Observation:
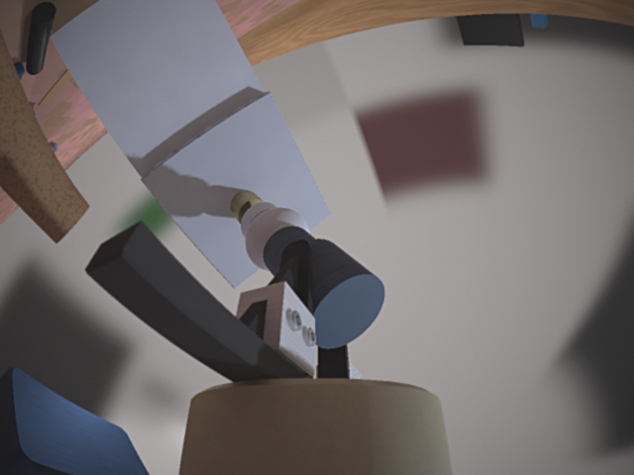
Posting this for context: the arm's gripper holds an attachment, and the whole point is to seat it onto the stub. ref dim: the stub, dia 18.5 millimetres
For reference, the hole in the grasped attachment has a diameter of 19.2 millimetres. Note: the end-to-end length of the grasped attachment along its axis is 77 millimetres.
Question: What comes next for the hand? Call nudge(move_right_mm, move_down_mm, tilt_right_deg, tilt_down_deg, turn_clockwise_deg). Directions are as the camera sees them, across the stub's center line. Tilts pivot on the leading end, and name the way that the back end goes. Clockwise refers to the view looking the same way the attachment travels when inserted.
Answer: nudge(0.0, 0.0, 0, 0, 0)
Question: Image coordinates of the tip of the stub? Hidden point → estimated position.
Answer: [254, 214]
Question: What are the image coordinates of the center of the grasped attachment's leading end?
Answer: [262, 223]
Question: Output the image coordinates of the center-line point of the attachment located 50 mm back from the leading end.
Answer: [308, 271]
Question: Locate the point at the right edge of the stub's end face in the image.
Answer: [269, 211]
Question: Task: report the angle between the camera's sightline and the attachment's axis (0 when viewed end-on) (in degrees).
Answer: 30°
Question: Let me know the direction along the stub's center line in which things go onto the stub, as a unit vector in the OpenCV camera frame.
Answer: [-0.50, -0.41, 0.76]
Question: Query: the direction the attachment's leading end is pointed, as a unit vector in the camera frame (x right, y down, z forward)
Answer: [-0.50, -0.41, 0.76]
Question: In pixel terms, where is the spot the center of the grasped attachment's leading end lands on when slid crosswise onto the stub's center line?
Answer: [262, 223]
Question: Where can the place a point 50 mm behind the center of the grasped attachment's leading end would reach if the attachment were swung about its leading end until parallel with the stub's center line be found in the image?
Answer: [308, 271]
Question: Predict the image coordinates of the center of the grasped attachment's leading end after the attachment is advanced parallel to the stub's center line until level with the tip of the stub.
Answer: [254, 214]
